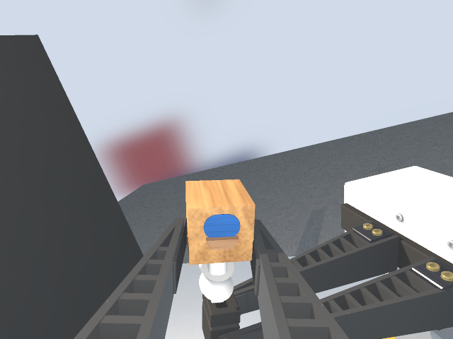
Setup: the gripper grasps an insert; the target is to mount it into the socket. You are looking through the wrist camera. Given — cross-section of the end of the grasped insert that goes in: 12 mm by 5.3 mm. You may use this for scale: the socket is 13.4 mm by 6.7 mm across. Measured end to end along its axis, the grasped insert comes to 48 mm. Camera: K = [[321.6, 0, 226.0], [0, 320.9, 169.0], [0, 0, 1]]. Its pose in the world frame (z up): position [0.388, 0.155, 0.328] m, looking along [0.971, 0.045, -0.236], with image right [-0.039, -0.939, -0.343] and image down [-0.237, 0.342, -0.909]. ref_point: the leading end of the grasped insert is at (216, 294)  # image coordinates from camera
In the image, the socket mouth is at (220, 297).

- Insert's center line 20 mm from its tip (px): (216, 253)
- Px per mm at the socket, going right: 2.1
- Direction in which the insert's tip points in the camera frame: [-0.02, 0.96, 0.27]
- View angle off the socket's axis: 52°
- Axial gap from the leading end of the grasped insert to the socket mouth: 7.5 mm
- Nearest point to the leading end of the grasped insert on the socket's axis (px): (221, 283)
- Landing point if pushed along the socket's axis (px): (215, 308)
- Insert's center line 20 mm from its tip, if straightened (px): (217, 253)
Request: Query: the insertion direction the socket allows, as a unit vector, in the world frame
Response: [0.04, 0.37, -0.93]
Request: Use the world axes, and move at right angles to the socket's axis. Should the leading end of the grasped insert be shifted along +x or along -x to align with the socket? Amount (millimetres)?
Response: 7.1 mm +x
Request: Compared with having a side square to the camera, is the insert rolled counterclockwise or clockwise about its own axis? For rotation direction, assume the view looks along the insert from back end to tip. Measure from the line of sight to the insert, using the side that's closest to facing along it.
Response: Counterclockwise
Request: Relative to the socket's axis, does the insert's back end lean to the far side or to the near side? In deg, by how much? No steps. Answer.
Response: 0°
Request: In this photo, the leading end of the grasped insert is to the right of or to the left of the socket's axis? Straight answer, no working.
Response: Left
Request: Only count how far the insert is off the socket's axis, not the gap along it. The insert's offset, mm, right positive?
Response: -2.2 mm
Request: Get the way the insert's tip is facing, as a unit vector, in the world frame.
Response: [0.04, 0.36, -0.93]
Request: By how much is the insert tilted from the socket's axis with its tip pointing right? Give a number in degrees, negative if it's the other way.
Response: 1
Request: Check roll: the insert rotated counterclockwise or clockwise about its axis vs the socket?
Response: Clockwise
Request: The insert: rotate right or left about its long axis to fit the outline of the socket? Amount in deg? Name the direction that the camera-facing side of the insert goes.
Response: 6° right
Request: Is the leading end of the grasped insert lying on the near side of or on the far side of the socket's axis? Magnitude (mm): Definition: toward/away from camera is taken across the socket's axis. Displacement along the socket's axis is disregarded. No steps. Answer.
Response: 7.2 mm to the near side
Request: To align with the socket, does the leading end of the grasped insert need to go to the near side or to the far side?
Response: Far side
